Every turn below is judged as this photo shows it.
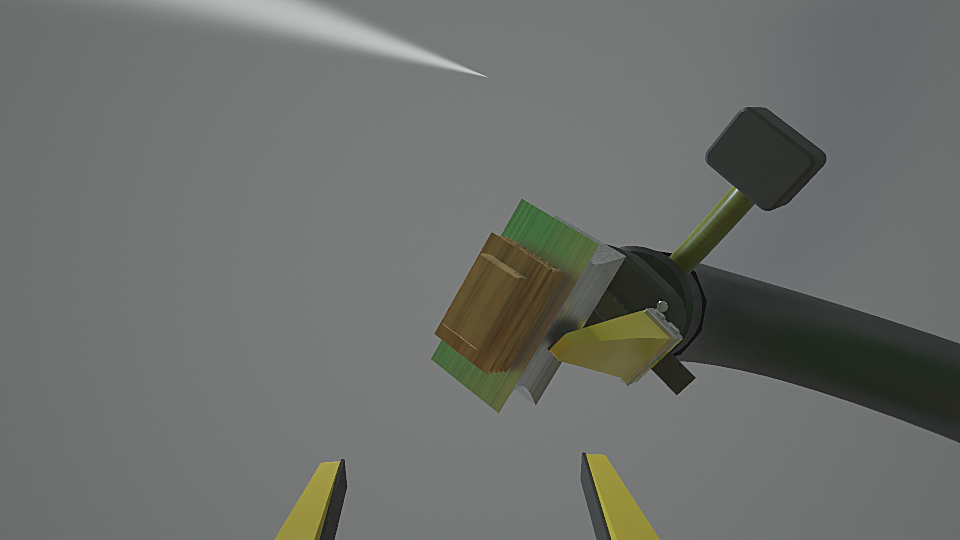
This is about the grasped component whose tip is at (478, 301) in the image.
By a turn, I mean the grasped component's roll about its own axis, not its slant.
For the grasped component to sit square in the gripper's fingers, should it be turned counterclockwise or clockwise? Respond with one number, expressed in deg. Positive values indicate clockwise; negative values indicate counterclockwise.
14
